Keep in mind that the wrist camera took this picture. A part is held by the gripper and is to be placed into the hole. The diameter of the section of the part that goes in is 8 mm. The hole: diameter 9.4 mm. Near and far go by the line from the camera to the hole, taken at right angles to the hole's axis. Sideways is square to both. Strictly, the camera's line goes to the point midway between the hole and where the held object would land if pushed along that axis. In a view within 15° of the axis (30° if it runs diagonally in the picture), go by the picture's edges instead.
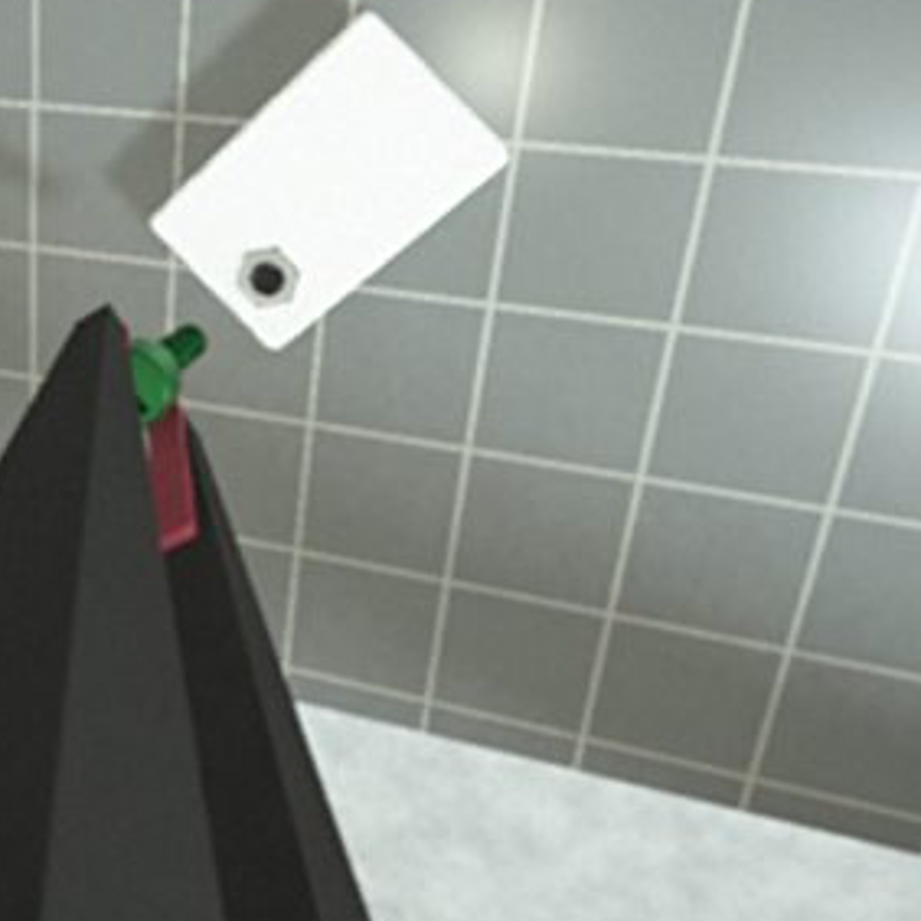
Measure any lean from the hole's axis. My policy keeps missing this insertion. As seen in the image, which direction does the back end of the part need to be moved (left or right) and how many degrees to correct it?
Right, 8 degrees

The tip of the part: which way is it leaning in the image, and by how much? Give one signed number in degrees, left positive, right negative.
-8°

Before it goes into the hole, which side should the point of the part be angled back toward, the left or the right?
It should be angled back toward the left.

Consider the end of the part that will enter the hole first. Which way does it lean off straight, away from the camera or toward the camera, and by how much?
Away from the camera, 7°

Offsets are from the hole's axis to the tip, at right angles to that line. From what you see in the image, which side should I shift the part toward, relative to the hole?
The right

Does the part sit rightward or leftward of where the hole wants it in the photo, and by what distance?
Leftward, 10.1 mm

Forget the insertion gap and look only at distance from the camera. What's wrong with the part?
Too far from the camera.

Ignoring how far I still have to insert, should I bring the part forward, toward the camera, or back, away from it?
I should bring it forward.

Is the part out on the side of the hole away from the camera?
Yes
